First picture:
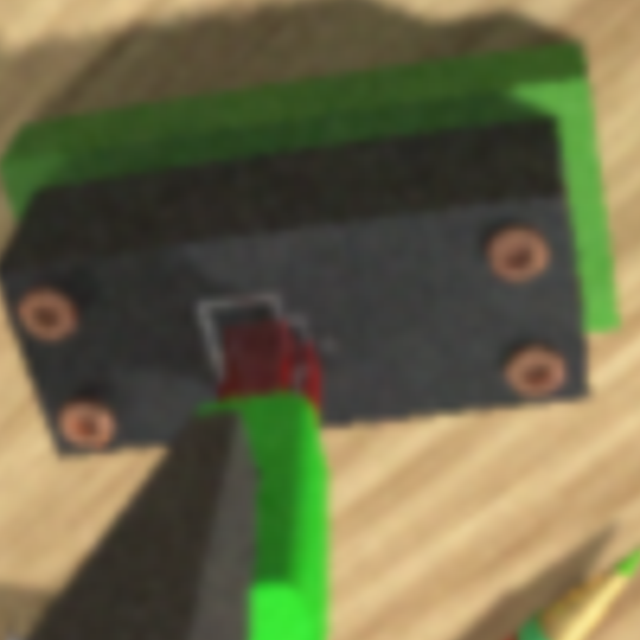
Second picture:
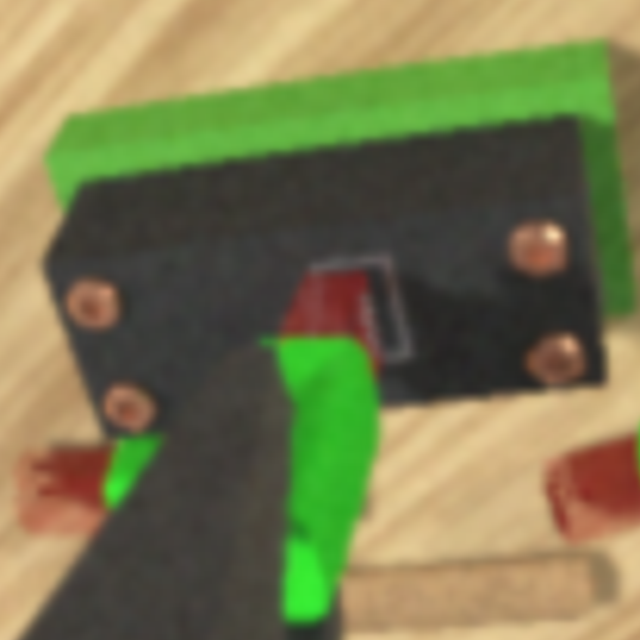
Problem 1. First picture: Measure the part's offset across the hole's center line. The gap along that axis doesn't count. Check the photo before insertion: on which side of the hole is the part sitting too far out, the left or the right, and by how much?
The right, 1.9 mm
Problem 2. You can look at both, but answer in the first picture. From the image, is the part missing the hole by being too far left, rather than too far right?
No
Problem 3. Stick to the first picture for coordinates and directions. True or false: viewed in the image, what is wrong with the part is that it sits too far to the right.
True
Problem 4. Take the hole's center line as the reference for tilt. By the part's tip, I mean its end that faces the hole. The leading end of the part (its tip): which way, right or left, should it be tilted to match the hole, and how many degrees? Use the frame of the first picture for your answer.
Right, 5°
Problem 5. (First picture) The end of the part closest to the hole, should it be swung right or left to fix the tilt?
It should be swung right.
